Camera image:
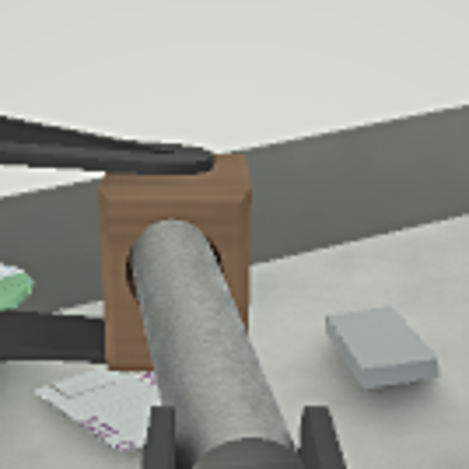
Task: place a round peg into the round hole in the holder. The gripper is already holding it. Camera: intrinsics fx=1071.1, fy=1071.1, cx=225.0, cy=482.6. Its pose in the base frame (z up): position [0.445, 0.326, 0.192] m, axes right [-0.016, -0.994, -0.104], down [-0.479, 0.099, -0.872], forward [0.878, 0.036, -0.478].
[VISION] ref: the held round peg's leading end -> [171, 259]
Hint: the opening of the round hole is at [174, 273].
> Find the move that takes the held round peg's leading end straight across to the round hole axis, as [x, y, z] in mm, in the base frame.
[-0.2, 0.3, -4.8]

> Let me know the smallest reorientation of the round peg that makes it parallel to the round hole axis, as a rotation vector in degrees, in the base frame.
[0, 5, -7]

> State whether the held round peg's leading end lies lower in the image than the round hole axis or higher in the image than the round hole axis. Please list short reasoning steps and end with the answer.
Tip at [171, 259], round hole at [174, 273]
Gap along the axis ≈ 8.7 mm
Pushed straight in, it lands at [173, 247]
Its miss has a component of 25.6 px up in the image
Scale that way ≈ 5.33 px/mm
Offset = 25.6 / 5.33 = 4.8 mm
=> Higher

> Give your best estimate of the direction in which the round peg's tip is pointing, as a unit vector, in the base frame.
[0.99, 0.13, 0.05]

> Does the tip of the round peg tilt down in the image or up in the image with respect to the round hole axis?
Up

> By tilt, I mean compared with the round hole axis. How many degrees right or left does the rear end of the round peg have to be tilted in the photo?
8° left.

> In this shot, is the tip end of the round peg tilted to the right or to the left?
It's tilted to the left.
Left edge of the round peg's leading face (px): [131, 261]
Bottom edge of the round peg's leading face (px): [172, 298]
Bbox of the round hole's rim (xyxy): [125, 224, 223, 319]
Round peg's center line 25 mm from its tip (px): [188, 311]
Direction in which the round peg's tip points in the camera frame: [-0.15, -0.50, 0.85]
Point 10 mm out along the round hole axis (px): [172, 288]
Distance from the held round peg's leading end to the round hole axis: 4.8 mm
